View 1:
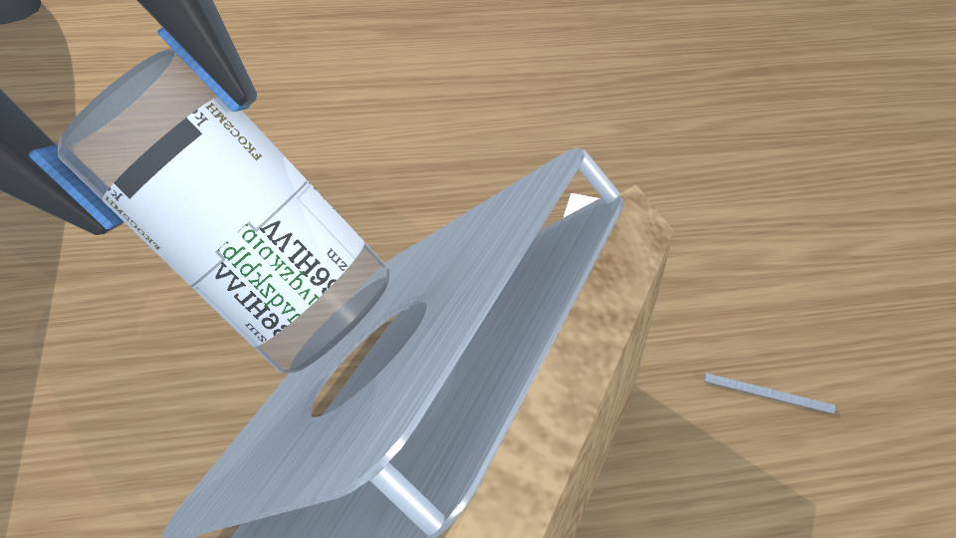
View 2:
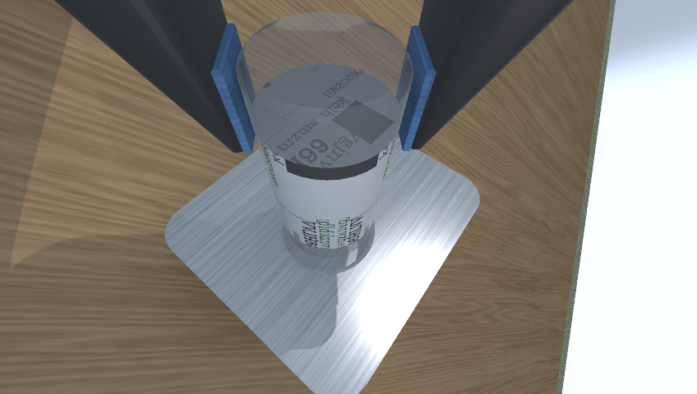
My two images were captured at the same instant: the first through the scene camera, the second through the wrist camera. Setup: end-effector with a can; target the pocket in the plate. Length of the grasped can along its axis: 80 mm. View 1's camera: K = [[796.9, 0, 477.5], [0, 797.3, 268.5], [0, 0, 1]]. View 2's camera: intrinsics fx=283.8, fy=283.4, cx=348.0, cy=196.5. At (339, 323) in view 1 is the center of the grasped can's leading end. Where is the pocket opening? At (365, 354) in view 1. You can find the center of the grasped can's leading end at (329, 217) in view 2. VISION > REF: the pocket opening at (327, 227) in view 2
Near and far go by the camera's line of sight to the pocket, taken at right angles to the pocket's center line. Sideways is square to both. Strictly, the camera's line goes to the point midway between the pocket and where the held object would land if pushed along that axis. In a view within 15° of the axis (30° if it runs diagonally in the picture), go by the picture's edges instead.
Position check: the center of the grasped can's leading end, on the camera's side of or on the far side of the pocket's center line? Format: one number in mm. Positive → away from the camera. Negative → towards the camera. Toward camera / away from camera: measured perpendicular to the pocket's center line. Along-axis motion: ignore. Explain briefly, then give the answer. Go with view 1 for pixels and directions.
View 1: leading end at (339, 323), pocket at (365, 354)
View 2: leading end at (329, 217), pocket at (327, 227)
Let g be the gap along the axis, d the offset away from view 1's camera, and s the offset to the right in view 1
s ≈ 0.9 mm
In view 1 it looks 11.2 mm out along the axis: 0.97 g + 0.23 d = 11.2
In view 2 it looks 4.5 mm out along the axis: 0.43 g + 0.88 d + 0.21 s = 4.5
Solving: g = 11.7 mm, d = -0.8 mm
So: -0.8
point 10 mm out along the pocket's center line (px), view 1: (340, 329)
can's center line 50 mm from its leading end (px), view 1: (205, 187)
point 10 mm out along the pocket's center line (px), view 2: (326, 217)
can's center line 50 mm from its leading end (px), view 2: (327, 143)
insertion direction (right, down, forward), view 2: [-0.05, 0.52, 0.85]
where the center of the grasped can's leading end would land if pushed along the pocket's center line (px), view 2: (329, 227)
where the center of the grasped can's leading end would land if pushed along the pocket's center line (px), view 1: (368, 353)
